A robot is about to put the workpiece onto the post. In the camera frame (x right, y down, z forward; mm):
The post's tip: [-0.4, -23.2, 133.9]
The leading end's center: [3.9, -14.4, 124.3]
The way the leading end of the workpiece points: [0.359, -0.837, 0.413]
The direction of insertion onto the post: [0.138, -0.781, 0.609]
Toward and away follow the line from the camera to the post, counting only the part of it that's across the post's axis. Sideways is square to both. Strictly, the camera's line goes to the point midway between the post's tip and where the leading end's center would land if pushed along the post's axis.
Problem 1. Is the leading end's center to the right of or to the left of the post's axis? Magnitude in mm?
right, 6 mm

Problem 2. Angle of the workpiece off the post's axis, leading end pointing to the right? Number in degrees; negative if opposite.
12

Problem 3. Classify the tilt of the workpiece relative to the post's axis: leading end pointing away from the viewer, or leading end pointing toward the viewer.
toward
